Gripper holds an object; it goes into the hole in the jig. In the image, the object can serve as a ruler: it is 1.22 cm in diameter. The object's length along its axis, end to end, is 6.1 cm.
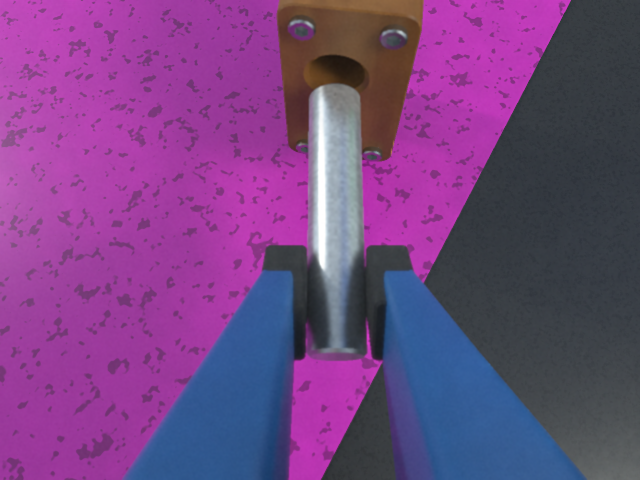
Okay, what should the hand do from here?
Tilt the object's back end 7° to the left, pivoting on its leading end. Move the object 3.7 mm nearer to the camera. Then slide it straight in.
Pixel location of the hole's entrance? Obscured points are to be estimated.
[336, 77]
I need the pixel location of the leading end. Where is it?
[334, 97]
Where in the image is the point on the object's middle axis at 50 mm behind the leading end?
[336, 301]
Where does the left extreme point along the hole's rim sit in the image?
[308, 73]
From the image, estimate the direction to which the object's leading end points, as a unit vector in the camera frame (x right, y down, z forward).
[0.00, -0.93, 0.36]
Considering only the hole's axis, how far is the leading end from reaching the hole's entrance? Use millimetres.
3.0 mm
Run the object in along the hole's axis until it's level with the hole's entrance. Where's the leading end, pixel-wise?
[335, 87]
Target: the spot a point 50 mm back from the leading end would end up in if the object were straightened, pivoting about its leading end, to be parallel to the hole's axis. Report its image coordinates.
[307, 298]
